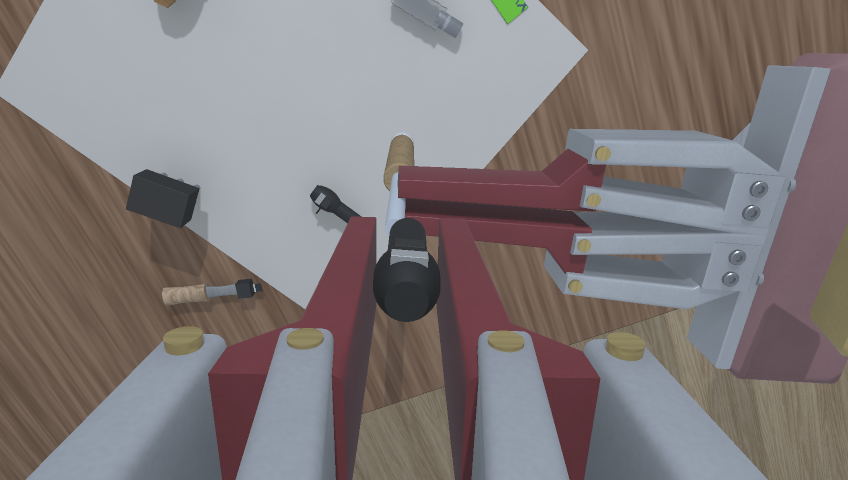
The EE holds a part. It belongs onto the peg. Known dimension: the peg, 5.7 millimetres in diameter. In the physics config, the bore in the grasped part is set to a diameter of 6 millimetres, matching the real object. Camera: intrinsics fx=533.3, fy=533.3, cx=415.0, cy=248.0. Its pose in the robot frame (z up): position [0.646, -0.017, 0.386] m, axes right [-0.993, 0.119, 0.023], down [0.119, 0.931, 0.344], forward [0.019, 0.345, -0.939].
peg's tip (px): [394, 228]
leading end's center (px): [407, 234]
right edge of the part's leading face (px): [425, 235]
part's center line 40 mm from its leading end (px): [406, 294]
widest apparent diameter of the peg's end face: 20 px
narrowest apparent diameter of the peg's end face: 19 px
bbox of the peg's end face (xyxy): [384, 218, 404, 237]
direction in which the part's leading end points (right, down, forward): [-0.01, -0.35, 0.94]
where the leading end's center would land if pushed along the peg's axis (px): [407, 234]
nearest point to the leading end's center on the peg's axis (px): [394, 228]
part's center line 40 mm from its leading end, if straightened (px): [406, 294]

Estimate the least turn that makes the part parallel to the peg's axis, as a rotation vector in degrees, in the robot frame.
[0, 0, 0]

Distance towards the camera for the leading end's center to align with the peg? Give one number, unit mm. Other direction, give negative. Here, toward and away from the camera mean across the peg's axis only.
+1.7

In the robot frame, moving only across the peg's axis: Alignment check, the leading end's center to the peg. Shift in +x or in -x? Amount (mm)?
+x, 3.4 mm

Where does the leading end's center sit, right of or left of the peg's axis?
right

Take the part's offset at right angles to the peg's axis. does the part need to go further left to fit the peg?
yes
